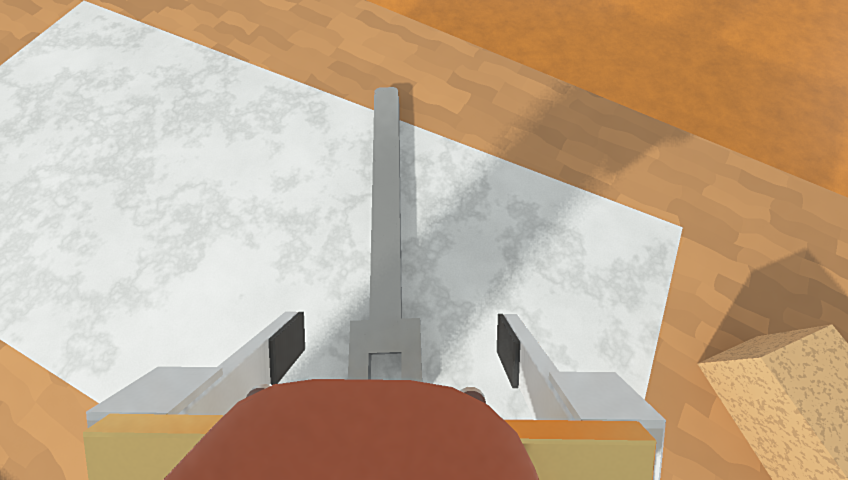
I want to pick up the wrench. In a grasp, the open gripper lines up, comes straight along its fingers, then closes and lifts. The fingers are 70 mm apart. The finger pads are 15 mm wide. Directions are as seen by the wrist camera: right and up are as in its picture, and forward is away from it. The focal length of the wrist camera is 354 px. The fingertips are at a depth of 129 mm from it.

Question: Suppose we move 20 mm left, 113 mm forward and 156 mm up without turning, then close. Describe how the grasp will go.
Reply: The fingers miss it, and close on air.

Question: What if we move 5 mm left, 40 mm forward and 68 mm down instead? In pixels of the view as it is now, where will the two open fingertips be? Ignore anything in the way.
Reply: (322, 449) and (468, 451)

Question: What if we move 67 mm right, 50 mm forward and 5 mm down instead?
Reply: (470, 315) and (609, 317)

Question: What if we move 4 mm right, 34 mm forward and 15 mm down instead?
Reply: (339, 344) and (491, 346)

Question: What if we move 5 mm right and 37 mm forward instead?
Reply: (342, 310) and (491, 311)
